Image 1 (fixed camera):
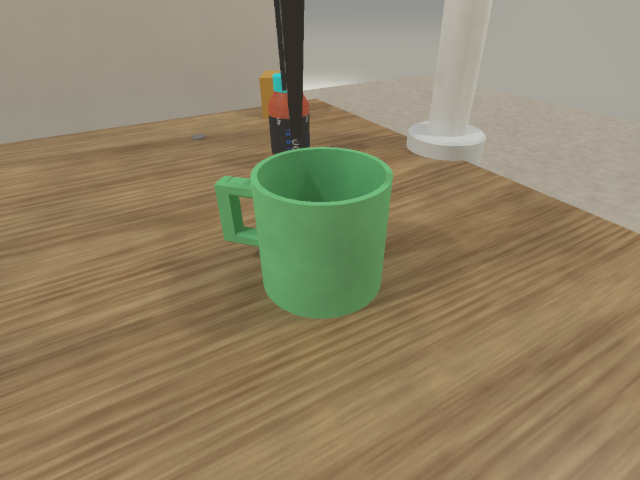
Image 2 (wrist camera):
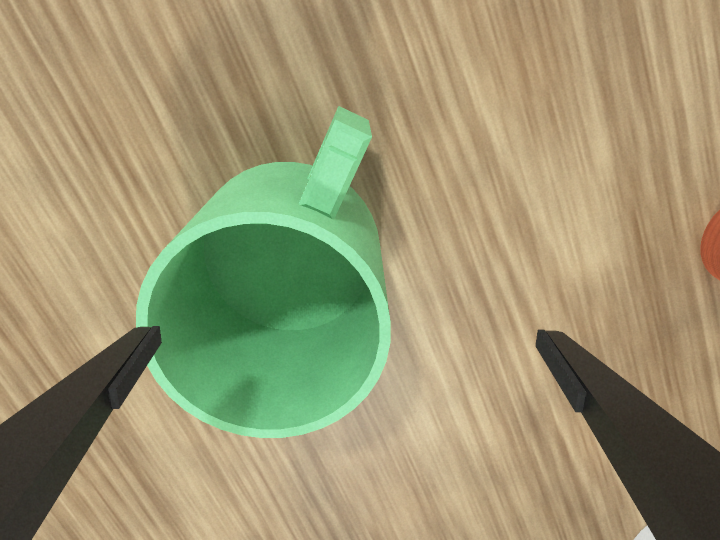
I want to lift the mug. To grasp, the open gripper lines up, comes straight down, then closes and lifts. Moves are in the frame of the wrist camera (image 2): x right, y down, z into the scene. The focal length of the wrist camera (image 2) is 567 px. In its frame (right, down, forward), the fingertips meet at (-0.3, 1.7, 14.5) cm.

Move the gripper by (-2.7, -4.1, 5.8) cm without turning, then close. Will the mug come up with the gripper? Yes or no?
Yes

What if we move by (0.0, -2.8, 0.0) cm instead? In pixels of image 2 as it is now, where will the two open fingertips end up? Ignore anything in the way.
(161, 223) and (535, 228)

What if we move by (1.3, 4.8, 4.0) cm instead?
(243, 467) and (536, 469)

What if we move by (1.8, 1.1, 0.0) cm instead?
(232, 378) and (606, 381)

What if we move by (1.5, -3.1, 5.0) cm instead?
(255, 228) and (532, 231)
